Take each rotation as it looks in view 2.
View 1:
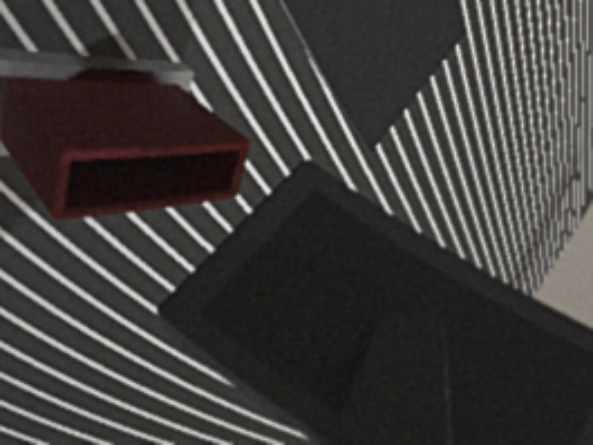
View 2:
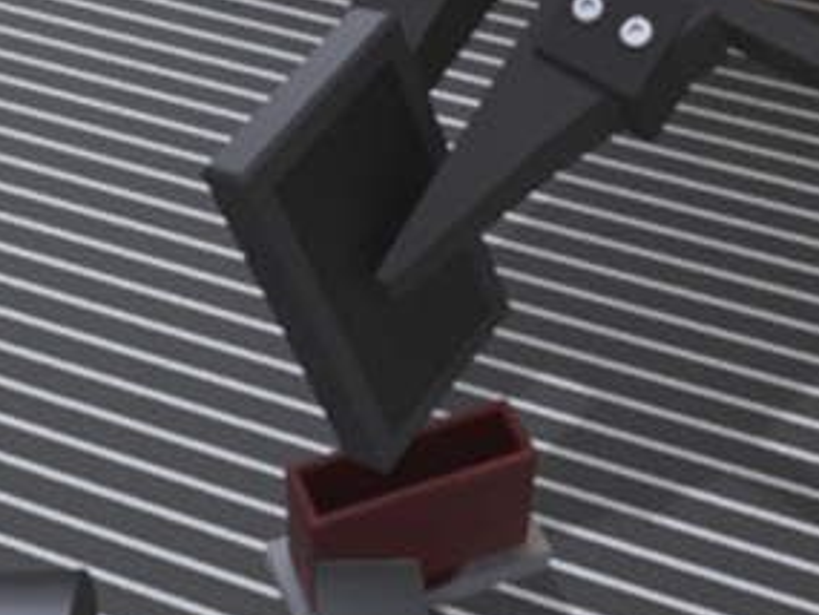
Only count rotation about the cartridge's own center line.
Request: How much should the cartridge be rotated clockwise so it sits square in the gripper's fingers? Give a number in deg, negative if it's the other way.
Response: 3

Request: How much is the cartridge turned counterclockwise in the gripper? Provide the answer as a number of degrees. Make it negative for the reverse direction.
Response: 3
